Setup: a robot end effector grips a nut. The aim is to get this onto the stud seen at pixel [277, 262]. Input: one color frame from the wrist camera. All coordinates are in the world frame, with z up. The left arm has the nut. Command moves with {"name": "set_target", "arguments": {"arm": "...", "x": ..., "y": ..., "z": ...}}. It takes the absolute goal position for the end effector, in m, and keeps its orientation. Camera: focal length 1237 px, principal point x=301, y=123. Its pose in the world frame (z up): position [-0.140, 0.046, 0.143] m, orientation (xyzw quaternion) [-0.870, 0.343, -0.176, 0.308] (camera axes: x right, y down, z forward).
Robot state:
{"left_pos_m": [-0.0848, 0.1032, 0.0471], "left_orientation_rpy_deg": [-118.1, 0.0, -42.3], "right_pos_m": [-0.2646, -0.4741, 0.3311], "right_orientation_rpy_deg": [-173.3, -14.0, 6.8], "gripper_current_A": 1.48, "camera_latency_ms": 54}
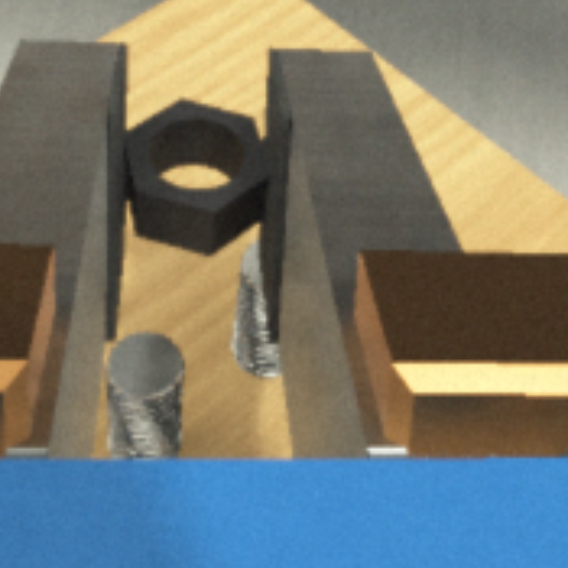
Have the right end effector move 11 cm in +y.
{"name": "set_target", "arguments": {"arm": "right", "x": -0.2646, "y": -0.3641, "z": 0.3311}}
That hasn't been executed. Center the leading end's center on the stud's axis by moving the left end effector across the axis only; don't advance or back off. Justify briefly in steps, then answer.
Now at [-0.0848, 0.1032, 0.0471]
Move by [0.0082, -0.0047, 0.0000]
x: -0.0848 + 0.0082 = -0.0766
y: 0.1032 - 0.0047 = 0.0985
z: 0.0471 + 0.0000 = 0.0471
Final answer: {"name": "set_target", "arguments": {"arm": "left", "x": -0.0766, "y": 0.0985, "z": 0.0471}}
